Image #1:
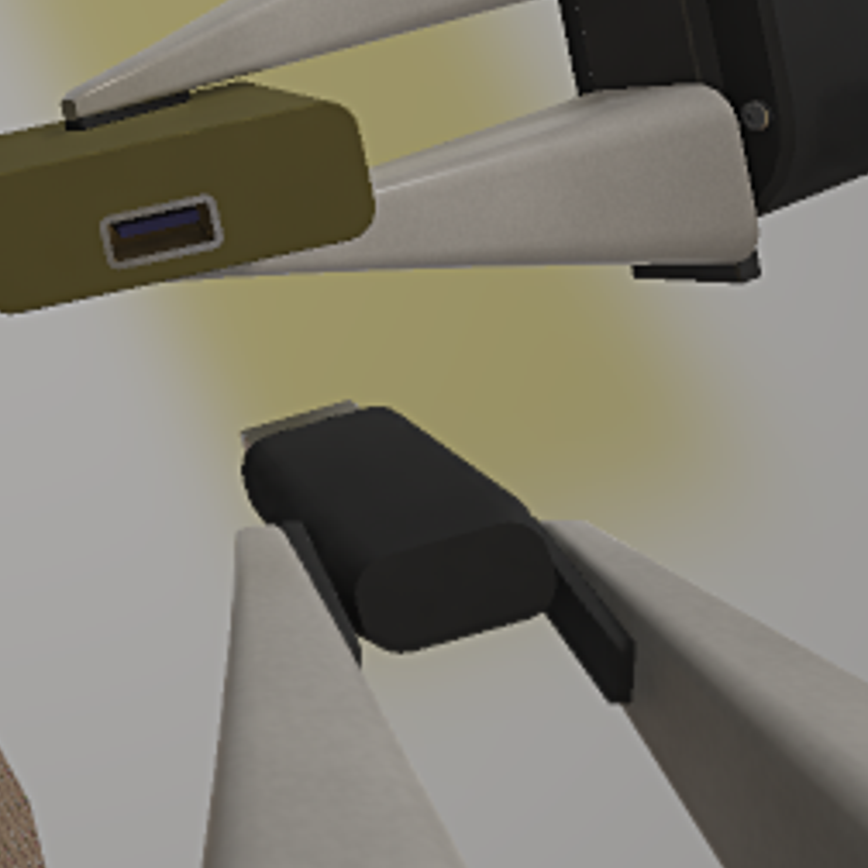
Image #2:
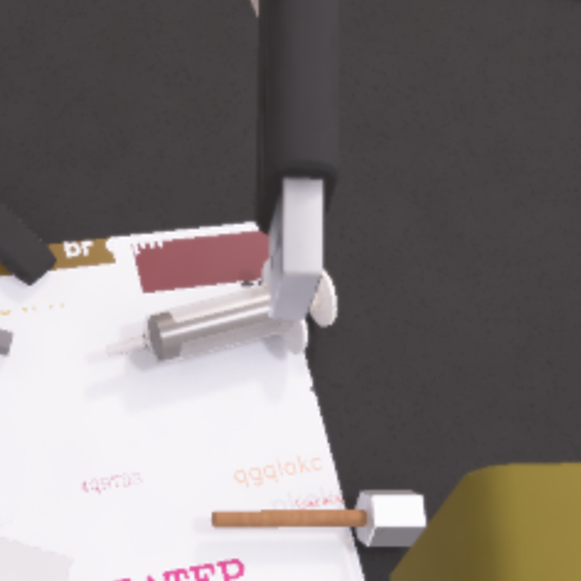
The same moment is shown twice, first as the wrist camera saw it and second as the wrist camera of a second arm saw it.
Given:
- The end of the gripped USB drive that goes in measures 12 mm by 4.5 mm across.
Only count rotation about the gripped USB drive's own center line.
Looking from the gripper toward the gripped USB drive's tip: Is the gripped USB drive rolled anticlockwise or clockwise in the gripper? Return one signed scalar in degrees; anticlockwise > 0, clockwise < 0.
15
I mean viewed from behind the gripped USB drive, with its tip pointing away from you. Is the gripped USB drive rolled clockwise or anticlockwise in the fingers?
Anticlockwise
